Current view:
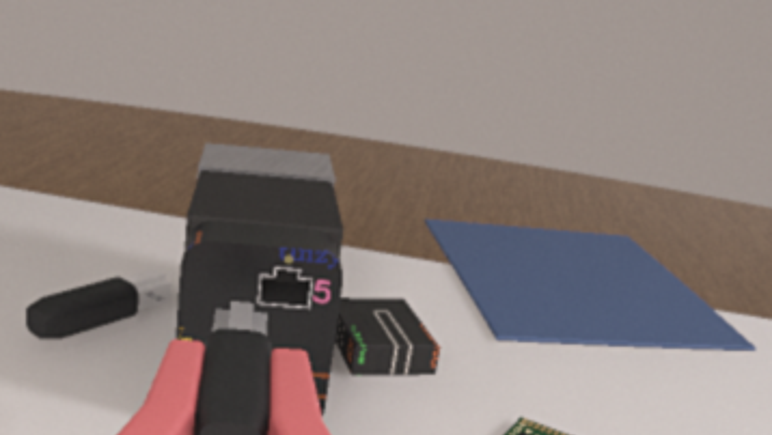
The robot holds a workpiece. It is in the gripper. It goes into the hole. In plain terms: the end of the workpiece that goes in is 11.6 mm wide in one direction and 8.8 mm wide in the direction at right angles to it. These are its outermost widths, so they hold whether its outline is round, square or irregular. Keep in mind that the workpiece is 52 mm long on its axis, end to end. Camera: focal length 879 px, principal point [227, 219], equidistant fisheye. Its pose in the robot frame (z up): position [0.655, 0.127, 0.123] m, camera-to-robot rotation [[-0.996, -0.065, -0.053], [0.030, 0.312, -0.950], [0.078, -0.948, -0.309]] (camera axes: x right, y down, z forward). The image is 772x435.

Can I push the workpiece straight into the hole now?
Not yet. Shift the workpiece 10.3 mm right and 1.6 mm closer to the camera. Then guide it straight in.
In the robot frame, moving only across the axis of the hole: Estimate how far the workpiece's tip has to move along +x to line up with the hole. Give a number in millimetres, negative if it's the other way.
-10.2
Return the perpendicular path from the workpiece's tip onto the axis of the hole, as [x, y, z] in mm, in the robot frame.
[-10.2, 0.8, 2.3]
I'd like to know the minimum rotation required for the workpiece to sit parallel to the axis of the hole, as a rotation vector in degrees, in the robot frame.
[0, 0, 0]
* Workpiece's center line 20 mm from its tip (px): [236, 363]
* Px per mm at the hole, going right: 4.1
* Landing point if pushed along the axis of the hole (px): [242, 296]
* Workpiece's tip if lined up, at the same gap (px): [285, 318]
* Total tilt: 0 degrees
